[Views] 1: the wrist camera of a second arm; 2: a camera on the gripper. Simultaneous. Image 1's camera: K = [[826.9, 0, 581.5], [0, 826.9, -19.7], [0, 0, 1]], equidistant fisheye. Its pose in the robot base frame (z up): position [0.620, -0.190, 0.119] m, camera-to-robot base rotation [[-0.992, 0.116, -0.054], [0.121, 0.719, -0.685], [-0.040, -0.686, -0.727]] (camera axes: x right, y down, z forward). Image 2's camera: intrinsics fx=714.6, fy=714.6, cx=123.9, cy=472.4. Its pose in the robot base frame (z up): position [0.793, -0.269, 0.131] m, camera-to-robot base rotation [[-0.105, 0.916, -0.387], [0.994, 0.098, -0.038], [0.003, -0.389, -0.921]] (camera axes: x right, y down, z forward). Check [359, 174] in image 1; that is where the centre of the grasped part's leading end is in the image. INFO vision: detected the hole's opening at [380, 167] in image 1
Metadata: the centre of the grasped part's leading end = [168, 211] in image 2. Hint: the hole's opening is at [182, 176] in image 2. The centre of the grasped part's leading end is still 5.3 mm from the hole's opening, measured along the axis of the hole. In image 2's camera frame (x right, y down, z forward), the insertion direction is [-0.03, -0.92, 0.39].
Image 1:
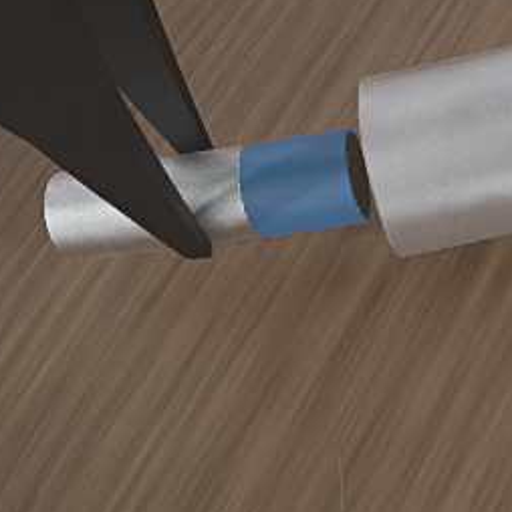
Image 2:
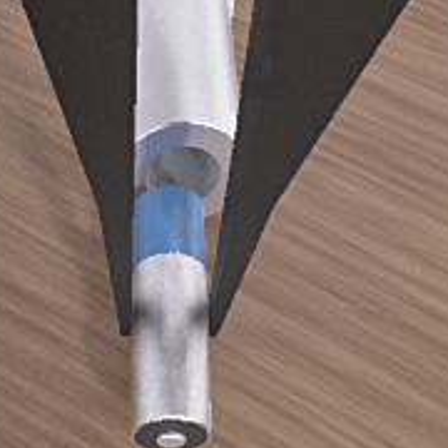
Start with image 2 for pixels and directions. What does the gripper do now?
Swing the grasped part's back end 2° right, pivoting on its tip. Move the grasped part 4.3 mm right and 5.7 mm towards the camera. Then push it straight in.
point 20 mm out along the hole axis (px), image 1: [276, 188]
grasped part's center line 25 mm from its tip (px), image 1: [237, 193]
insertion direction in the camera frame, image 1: [0.97, -0.21, 0.14]
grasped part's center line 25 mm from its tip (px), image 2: [169, 290]
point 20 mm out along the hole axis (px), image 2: [187, 239]
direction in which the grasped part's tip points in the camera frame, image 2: [0.01, -0.92, 0.39]
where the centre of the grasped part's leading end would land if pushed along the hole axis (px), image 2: [166, 195]
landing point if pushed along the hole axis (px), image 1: [386, 168]
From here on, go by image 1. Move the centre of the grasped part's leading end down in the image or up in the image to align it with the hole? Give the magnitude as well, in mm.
0.4 mm up
